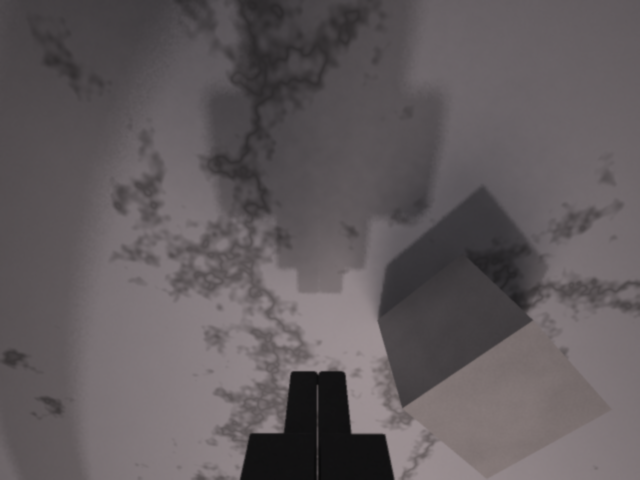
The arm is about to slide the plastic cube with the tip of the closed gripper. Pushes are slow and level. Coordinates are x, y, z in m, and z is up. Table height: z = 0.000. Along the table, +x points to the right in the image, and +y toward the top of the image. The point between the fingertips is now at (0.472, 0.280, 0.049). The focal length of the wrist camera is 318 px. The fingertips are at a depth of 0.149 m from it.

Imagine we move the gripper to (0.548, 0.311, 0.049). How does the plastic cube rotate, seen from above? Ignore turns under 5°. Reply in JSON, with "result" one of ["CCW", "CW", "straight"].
{"result": "CW"}

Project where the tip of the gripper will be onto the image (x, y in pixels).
(492, 328)
